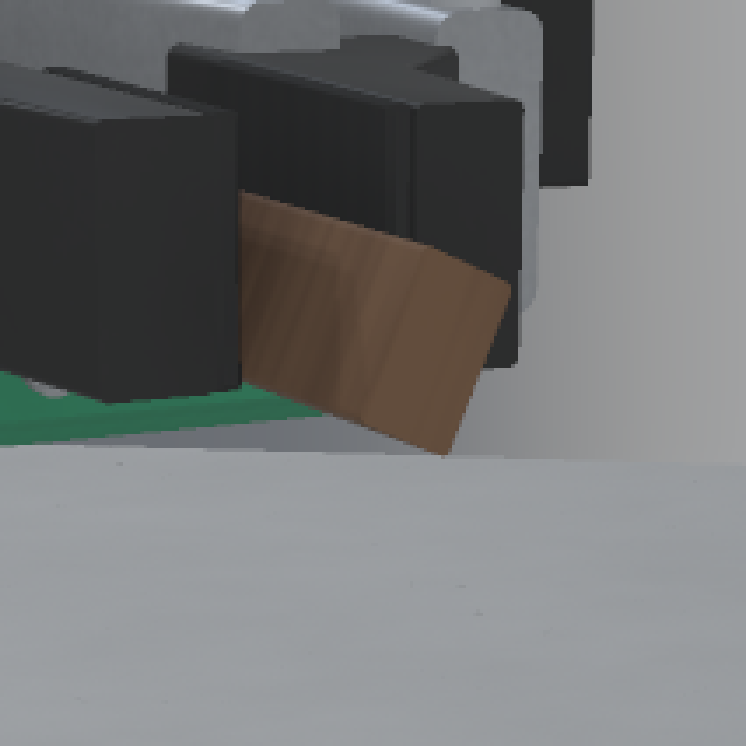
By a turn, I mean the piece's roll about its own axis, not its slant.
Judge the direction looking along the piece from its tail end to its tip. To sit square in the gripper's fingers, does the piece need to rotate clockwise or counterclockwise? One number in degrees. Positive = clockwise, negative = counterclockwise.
24.3
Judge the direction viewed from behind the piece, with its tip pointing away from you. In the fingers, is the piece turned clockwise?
no
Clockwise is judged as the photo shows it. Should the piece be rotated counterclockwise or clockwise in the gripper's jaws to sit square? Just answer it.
counterclockwise
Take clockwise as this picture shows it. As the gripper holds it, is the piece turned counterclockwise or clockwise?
clockwise
